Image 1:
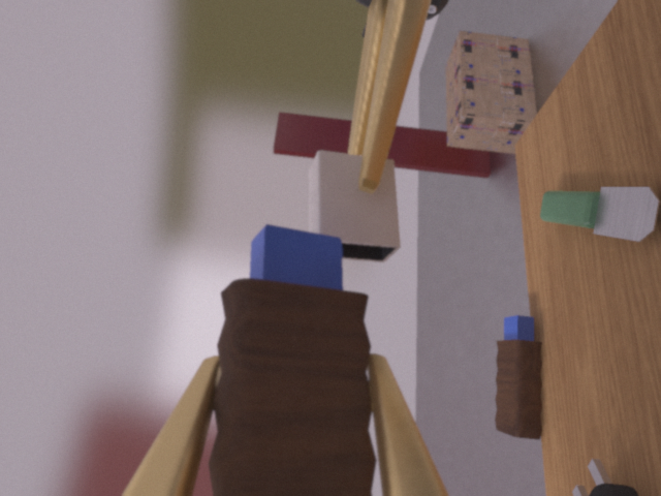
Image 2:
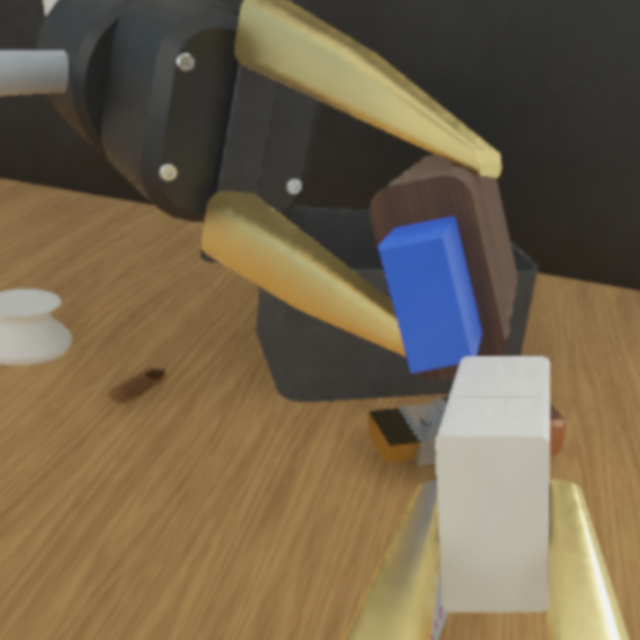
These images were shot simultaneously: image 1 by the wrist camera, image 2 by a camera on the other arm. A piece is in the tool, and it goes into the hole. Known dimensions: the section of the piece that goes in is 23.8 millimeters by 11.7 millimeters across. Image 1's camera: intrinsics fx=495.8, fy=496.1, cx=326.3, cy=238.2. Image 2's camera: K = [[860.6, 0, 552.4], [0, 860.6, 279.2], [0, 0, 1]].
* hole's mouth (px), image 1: (353, 251)
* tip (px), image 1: (296, 237)
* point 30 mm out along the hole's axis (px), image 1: (357, 342)
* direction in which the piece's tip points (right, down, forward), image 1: [-0.01, -0.92, 0.39]
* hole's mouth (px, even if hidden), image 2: (505, 430)
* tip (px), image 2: (426, 306)
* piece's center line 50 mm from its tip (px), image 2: (457, 246)
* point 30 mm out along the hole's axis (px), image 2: (513, 371)
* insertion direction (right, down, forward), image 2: [0.00, 0.24, -0.97]
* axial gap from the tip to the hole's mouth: 2.8 mm
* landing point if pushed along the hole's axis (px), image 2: (424, 310)
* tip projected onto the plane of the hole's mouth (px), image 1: (296, 228)
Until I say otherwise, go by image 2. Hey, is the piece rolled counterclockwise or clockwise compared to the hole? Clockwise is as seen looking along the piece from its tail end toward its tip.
clockwise
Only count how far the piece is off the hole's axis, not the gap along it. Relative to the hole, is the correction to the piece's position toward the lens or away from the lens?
Away from the lens
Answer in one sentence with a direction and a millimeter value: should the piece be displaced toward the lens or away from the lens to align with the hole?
It should be displaced 17.4 mm away from the lens.
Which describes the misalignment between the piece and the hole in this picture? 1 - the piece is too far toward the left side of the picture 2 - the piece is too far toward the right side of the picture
1
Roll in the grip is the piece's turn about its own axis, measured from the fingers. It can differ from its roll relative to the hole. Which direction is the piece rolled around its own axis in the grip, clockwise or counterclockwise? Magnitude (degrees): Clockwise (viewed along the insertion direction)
clockwise, 26 degrees
